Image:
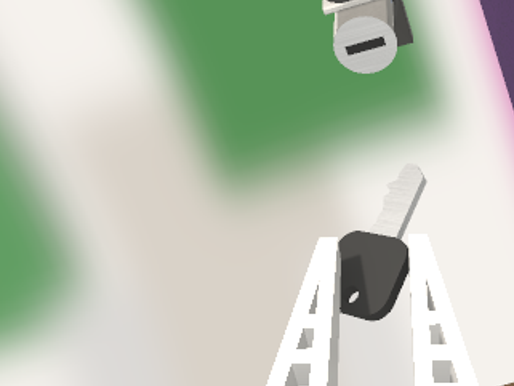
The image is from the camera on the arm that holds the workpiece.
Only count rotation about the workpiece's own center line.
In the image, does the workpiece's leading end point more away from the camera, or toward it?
away
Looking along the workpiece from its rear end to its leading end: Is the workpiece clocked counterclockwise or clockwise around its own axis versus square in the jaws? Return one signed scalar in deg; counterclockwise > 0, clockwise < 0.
25.8
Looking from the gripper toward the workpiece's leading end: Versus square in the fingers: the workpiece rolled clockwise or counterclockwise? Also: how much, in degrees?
25.8° counterclockwise
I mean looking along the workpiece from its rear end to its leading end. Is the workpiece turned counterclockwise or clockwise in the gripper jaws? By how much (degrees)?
25.8° counterclockwise
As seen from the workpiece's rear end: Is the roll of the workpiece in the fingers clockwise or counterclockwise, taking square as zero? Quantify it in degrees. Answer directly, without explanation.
25.8° counterclockwise
